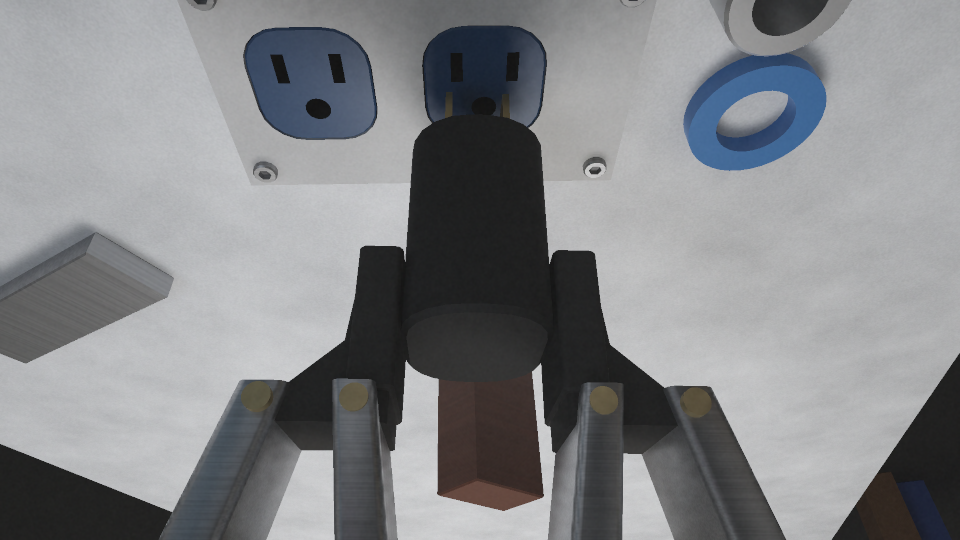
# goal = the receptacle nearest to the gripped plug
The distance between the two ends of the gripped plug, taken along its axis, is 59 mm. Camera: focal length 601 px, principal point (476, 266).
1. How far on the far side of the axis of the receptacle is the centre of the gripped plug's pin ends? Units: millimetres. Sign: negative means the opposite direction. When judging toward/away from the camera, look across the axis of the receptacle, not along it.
5.6

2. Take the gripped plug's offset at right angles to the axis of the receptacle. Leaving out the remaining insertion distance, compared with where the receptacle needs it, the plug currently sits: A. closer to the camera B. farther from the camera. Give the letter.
B

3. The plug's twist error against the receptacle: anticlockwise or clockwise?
The twist error is clockwise.

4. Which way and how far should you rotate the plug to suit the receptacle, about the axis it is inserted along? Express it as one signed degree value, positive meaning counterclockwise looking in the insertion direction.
+2.0°

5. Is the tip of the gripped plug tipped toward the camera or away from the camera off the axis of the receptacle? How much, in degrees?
toward, 7.8°

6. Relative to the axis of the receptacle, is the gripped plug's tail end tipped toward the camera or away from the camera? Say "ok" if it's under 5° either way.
away

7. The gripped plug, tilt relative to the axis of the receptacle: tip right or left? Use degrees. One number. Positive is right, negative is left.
2.0

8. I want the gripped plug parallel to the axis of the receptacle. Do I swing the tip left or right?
left

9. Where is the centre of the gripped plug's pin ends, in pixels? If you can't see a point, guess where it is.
(475, 117)

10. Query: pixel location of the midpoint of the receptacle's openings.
(484, 86)

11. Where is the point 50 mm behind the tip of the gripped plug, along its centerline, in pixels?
(475, 308)

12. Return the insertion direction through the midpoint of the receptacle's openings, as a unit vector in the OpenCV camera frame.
[-0.03, -0.79, 0.61]

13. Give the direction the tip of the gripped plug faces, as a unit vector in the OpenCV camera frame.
[0.00, -0.87, 0.50]

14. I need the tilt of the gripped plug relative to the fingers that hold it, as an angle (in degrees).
0.0°

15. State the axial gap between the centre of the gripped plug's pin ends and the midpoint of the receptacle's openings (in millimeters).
4.2 mm

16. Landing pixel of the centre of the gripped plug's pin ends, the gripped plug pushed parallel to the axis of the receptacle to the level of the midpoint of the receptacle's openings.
(475, 106)

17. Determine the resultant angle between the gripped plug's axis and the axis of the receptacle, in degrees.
8.0°
